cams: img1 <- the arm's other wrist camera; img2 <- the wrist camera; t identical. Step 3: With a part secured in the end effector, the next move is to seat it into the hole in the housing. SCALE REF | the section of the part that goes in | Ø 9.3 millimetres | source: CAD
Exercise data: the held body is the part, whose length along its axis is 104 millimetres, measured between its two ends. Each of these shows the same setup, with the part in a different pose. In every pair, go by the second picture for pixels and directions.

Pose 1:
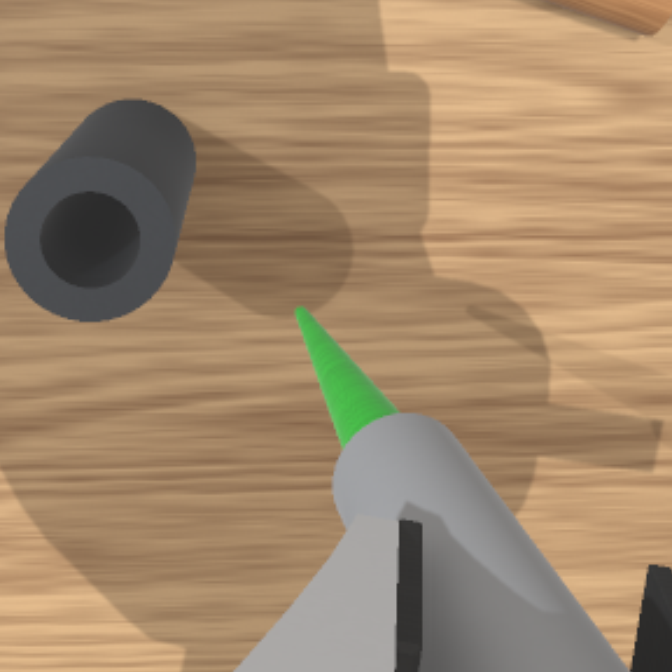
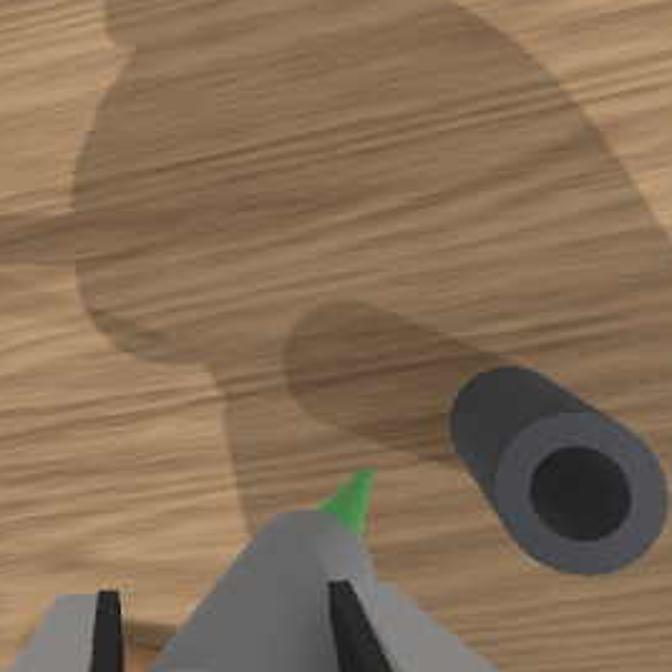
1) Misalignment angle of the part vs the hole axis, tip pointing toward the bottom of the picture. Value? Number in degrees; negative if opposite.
-1
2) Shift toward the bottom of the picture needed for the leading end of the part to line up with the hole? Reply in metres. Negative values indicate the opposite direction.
+0.0031
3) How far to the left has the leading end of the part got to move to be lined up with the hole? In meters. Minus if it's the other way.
-0.0330
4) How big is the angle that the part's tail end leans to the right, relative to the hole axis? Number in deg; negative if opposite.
-9
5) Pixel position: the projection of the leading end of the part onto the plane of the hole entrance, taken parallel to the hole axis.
(365, 464)

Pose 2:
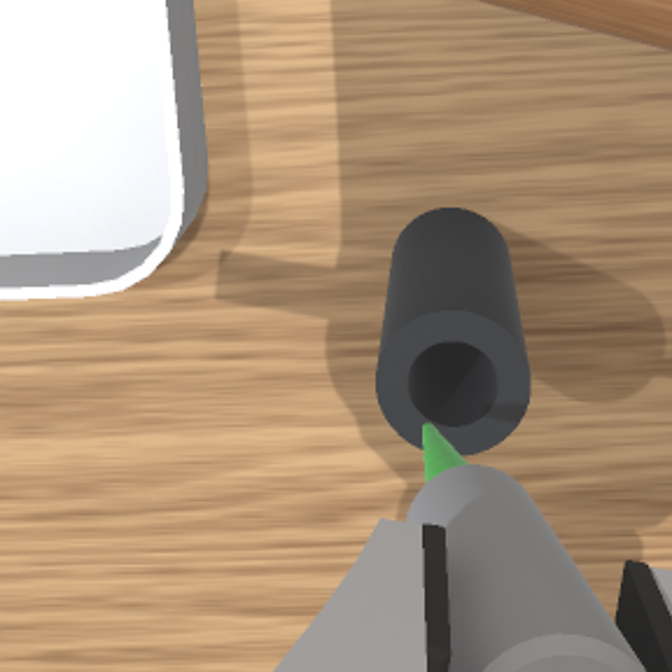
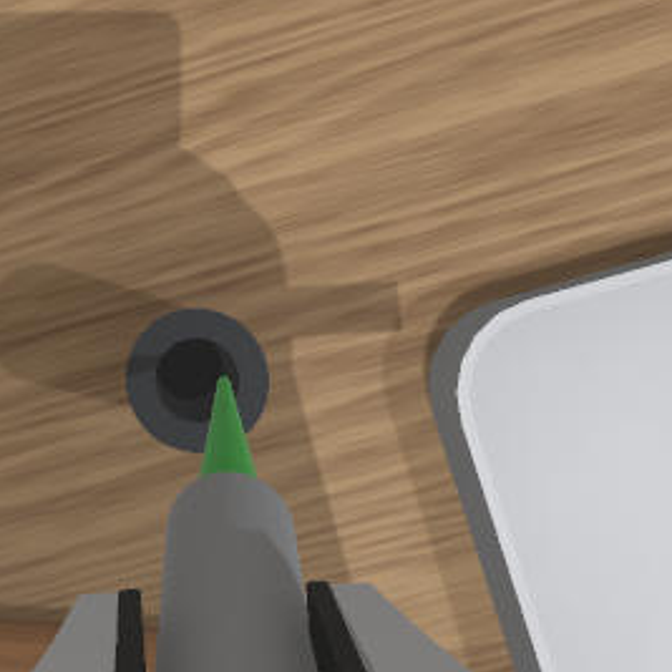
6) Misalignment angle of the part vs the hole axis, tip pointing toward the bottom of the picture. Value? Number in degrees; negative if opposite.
-15
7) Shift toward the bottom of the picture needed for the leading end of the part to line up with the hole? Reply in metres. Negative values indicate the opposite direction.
+0.0007
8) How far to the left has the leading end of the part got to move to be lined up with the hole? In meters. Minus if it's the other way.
+0.0038
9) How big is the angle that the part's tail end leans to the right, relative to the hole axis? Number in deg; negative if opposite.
-3
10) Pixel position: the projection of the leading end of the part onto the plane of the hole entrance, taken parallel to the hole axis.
(218, 376)

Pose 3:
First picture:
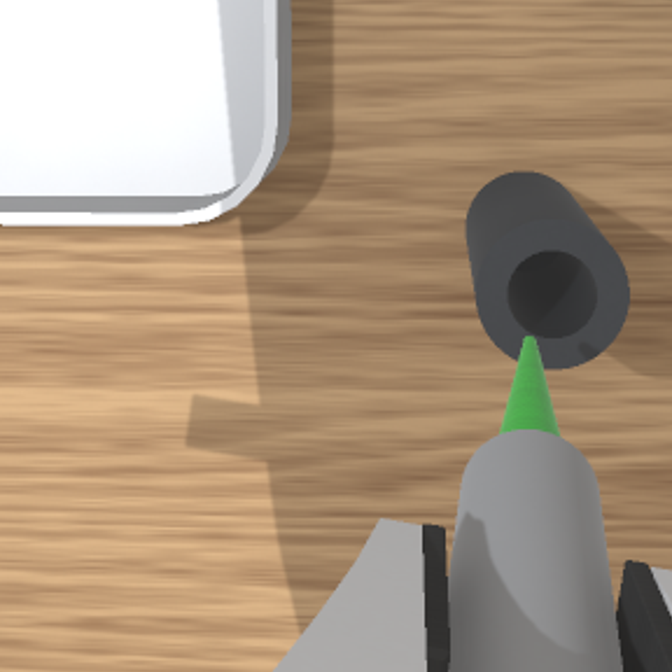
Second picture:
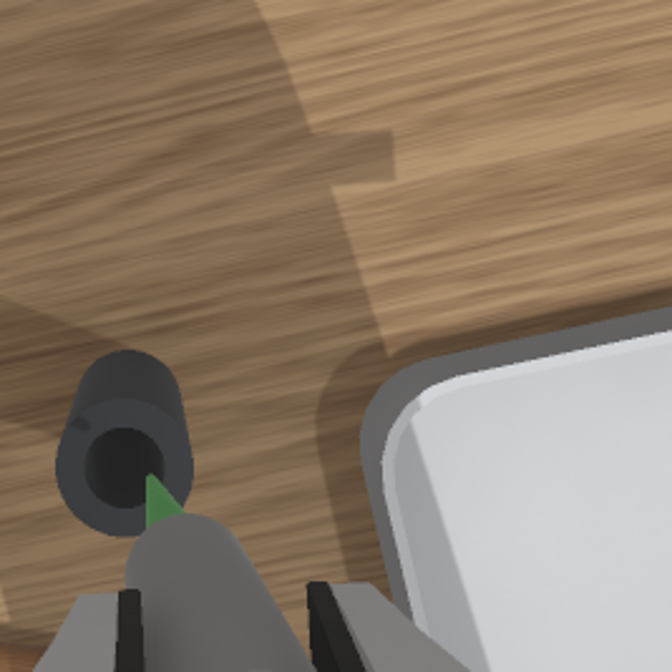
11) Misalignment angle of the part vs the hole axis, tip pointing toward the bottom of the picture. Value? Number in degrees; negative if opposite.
+3
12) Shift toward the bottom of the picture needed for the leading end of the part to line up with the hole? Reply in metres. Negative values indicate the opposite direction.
+0.0034
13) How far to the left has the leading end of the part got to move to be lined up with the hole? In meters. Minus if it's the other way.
+0.0048
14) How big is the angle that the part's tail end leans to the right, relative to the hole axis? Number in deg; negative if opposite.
+4
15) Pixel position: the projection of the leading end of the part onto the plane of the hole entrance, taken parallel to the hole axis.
(150, 450)

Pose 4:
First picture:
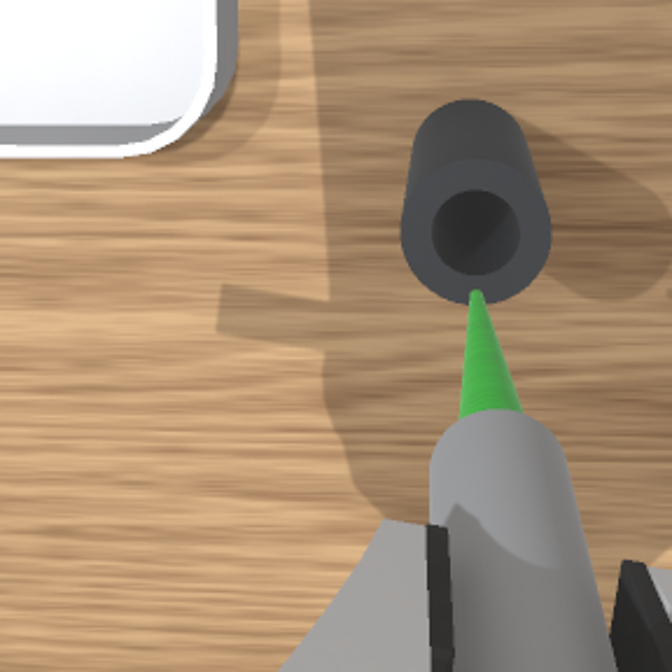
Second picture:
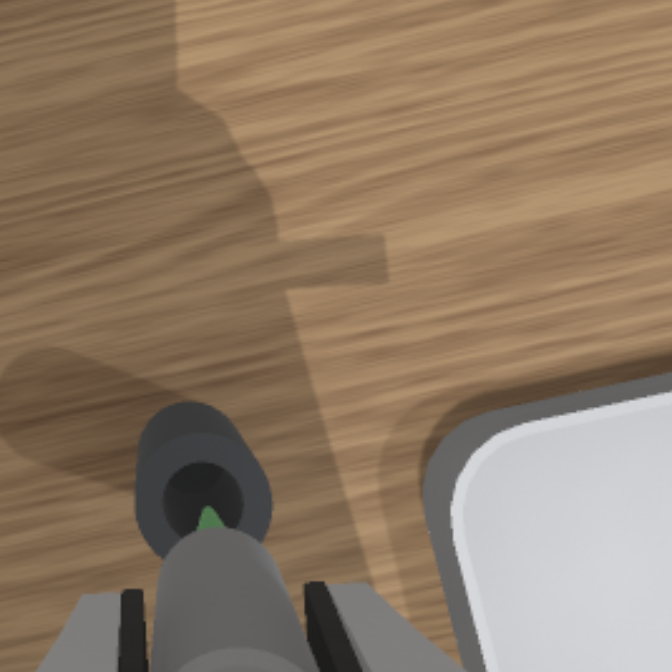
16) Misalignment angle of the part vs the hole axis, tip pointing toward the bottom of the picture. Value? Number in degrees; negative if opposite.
+1
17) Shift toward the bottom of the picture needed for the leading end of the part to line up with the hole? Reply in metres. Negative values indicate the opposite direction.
+0.0029
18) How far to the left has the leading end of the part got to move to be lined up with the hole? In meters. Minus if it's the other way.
-0.0002
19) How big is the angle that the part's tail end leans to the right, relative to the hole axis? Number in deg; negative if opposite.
-2
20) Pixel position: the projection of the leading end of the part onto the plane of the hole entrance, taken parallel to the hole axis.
(201, 486)
